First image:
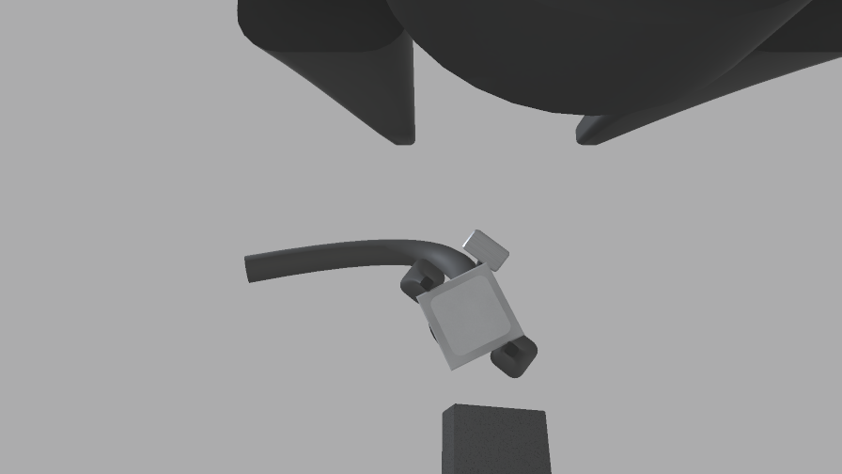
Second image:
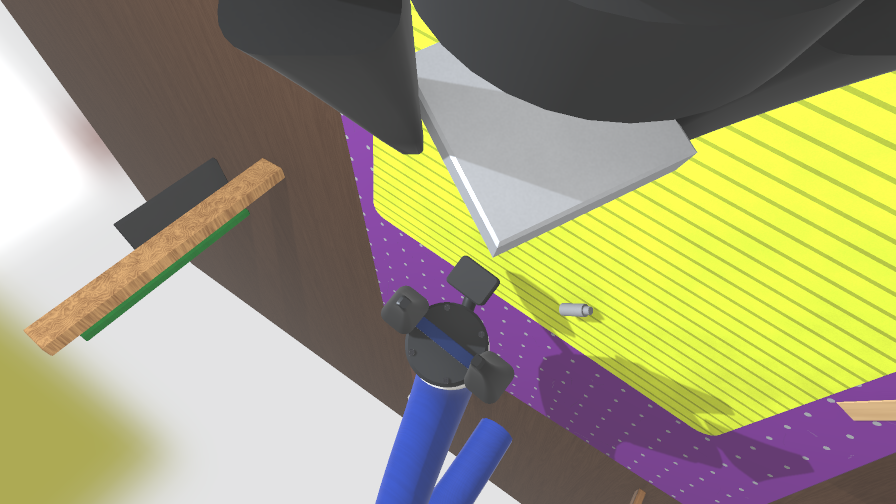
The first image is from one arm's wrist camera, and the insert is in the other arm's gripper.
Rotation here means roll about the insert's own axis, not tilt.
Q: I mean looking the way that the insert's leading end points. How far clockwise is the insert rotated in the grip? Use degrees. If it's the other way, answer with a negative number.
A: -26

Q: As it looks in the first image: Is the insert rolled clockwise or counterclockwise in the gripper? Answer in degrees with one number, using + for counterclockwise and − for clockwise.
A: -26
